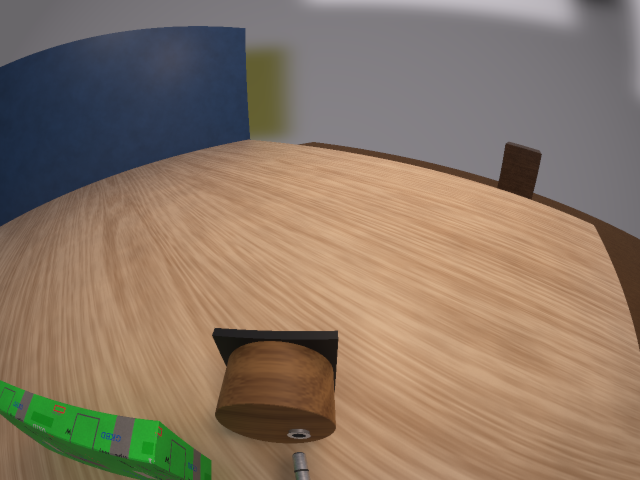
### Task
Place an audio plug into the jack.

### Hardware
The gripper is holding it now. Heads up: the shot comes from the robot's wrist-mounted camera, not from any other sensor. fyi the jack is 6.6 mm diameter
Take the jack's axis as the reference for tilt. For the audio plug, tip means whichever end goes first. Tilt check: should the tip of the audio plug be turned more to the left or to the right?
right

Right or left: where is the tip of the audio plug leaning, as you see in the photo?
left

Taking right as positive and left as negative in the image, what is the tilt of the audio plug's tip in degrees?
-9°
